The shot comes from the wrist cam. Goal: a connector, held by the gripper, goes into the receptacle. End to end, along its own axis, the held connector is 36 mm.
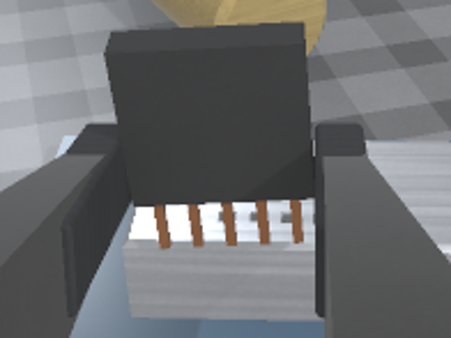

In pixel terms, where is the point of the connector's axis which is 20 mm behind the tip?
(217, 133)

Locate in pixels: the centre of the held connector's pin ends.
(232, 242)

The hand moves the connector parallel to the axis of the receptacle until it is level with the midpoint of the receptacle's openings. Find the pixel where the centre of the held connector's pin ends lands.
(232, 255)

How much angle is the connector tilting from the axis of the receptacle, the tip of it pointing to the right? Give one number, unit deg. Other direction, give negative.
4

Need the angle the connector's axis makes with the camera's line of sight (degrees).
51

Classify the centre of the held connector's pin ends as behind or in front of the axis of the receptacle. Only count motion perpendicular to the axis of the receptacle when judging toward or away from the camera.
In front

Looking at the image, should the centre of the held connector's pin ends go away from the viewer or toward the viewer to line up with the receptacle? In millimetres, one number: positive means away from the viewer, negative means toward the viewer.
9.0

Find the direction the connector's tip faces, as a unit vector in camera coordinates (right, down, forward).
[0.06, 0.83, 0.56]

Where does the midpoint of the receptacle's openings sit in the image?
(290, 217)

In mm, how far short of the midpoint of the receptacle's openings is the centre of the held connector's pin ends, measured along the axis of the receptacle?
2.4 mm

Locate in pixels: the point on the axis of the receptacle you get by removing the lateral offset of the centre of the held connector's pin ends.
(289, 205)
